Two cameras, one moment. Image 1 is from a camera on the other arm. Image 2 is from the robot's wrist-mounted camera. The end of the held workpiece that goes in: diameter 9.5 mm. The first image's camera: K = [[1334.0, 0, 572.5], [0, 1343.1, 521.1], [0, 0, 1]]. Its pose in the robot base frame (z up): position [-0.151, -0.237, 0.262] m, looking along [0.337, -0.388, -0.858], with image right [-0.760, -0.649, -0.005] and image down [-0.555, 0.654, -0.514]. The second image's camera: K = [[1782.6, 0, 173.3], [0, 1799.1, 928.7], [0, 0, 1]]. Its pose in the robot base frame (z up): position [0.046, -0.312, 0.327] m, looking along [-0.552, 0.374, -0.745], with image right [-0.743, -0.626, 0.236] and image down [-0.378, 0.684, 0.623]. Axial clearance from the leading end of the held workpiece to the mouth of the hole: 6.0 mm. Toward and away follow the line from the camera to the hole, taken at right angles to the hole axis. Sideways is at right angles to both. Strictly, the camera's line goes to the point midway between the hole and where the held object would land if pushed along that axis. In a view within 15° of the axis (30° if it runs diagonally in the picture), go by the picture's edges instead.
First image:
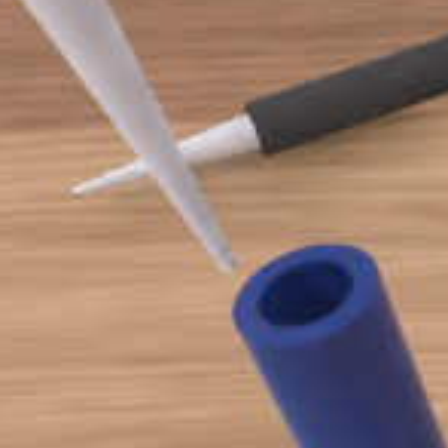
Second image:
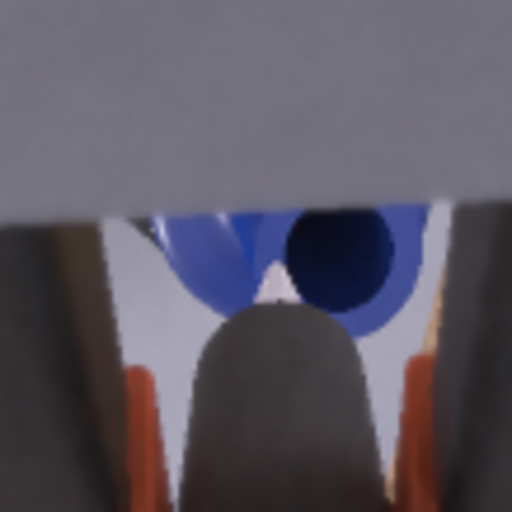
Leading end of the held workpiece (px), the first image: [229, 266]
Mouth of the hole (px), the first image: [305, 293]
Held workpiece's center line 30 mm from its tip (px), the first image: [99, 53]
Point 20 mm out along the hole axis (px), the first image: [245, 160]
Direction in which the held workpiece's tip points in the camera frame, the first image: [0.28, 0.62, 0.73]
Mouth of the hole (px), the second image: [338, 255]
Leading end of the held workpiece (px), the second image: [276, 271]
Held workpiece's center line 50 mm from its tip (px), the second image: [279, 384]
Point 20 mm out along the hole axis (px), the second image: [362, 290]
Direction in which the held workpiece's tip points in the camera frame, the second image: [0.05, -0.51, 0.86]
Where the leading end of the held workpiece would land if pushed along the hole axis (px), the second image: [271, 261]
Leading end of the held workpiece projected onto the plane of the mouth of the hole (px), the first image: [247, 303]
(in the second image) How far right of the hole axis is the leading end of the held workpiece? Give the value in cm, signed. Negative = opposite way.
-0.8
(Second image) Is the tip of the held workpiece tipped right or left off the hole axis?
Right
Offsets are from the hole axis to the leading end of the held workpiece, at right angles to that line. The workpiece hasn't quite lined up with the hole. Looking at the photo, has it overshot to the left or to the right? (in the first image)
It has overshot to the left.
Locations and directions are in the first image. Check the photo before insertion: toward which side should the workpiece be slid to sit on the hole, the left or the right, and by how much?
The right, 7 mm
